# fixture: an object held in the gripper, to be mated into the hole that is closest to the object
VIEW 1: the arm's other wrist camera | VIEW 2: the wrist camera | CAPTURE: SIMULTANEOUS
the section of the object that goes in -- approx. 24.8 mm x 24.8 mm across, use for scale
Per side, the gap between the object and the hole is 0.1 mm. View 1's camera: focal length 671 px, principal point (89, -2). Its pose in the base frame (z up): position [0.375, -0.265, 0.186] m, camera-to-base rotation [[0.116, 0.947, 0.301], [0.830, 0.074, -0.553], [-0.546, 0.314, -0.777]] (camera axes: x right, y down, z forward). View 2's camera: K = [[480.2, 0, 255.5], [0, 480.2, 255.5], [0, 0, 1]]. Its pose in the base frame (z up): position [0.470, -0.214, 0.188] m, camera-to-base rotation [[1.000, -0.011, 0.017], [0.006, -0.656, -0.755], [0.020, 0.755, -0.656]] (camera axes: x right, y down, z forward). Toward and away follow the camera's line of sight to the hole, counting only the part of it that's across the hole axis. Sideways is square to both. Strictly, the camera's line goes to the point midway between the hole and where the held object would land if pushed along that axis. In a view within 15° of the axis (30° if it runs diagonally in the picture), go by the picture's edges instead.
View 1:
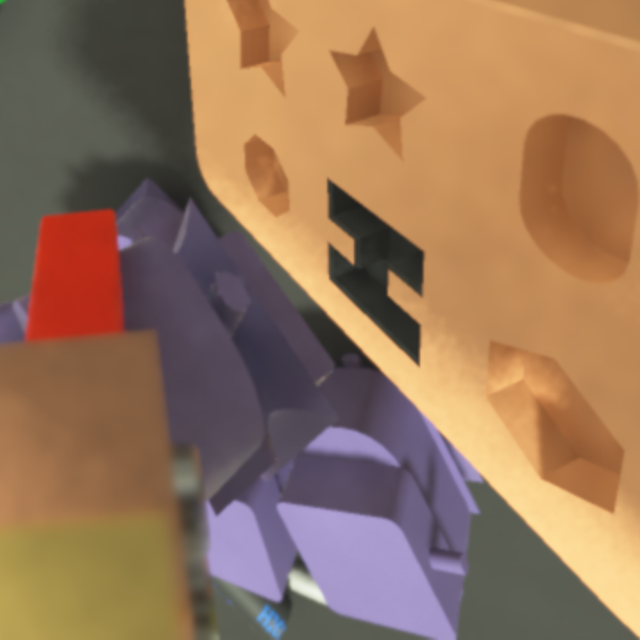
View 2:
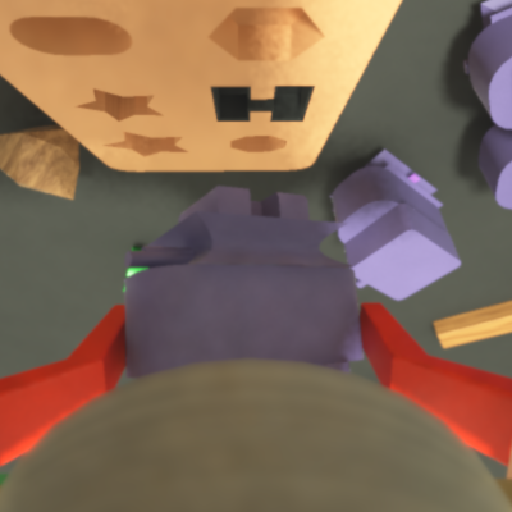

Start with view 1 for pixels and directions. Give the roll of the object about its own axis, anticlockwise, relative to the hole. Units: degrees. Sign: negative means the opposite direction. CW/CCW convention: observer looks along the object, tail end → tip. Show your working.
Across its tip, its midline runs from (227, 262) to (312, 388)
Matched to the hole, that would run from (225, 281) to (316, 368)
So it's rolled about 28° clockwise
So: -28
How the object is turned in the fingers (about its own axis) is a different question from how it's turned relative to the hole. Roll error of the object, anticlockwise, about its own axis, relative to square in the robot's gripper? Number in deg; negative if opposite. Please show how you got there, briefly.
Across its tip, its midline runs from (227, 262) to (312, 388)
Square in the fingers, that would run from (225, 281) to (316, 368)
So it's rolled about 28° clockwise
So: -28
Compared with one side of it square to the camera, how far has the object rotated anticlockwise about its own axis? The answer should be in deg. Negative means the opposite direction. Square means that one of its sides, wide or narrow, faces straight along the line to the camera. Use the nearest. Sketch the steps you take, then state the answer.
Across its tip, its midline runs from (227, 262) to (312, 388)
Square to the camera, that would run from (230, 258) to (307, 391)
So it's rolled about 10° anticlockwise
So: +10
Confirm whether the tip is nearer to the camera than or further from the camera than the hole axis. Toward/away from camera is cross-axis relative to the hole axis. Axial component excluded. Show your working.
View 1: tip at (267, 321), hole at (370, 267)
View 2: tip at (240, 204), hole at (261, 105)
Let g be the gap along the axis, d the offset away from view 1's camera, and s the offset downward in view 1
s ≈ 2.2 mm
In view 1 it looks 20.1 mm out along the axis: 0.86 g + 0.51 d = 20.1
In view 2 it looks -5.8 mm across the axis (right is positive): 0.72 d + 0.7 s = -5.8
Solving: g = 29.4 mm, d = -10.2 mm
So: Nearer
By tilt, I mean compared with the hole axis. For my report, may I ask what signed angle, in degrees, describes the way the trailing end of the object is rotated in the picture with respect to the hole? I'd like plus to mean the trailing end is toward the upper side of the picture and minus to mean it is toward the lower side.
-7°
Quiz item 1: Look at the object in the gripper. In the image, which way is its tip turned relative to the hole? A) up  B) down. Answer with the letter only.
A
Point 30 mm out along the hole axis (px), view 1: (240, 317)
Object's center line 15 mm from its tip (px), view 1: (196, 362)
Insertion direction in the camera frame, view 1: [0.94, -0.20, 0.28]
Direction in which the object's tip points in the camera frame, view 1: [0.88, -0.28, 0.37]
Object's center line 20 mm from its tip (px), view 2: (245, 280)
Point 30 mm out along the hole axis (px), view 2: (262, 211)
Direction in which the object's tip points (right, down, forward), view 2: [-0.07, -0.98, 0.18]
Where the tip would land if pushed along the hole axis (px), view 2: (239, 93)
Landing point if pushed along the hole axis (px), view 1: (403, 268)
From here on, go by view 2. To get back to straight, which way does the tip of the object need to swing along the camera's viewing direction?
Toward the camera
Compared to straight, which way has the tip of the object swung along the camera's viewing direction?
Away from the camera
